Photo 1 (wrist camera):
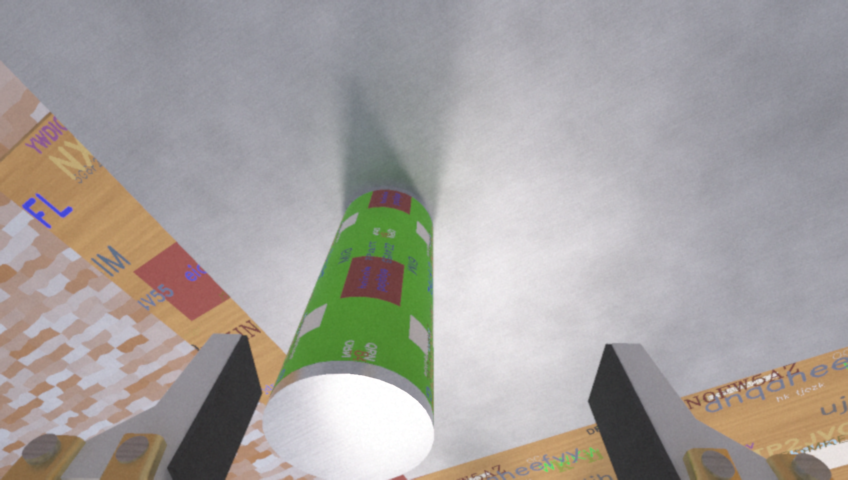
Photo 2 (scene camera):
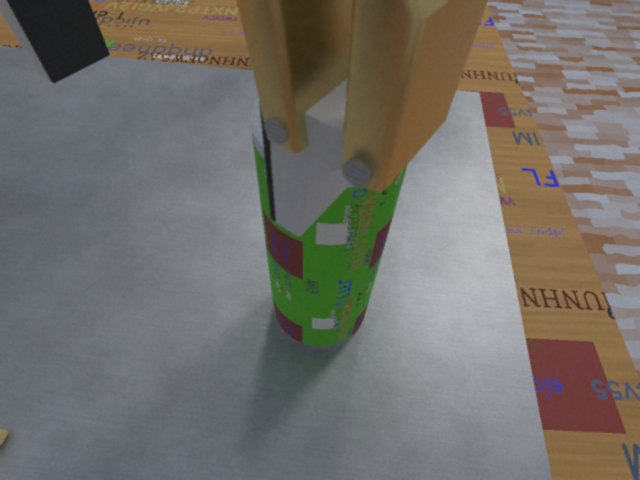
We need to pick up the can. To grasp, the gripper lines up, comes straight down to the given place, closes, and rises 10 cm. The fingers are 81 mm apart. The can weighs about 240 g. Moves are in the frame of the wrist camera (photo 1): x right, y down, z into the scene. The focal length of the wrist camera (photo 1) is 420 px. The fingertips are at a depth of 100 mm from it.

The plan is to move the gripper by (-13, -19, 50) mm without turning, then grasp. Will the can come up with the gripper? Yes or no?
No

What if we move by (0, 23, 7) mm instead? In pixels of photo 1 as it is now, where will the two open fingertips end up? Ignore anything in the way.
(266, 447) and (583, 455)

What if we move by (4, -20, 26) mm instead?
(304, 273) and (573, 279)

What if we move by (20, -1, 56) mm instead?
(370, 317) and (587, 322)

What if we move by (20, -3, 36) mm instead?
(360, 323) and (610, 329)
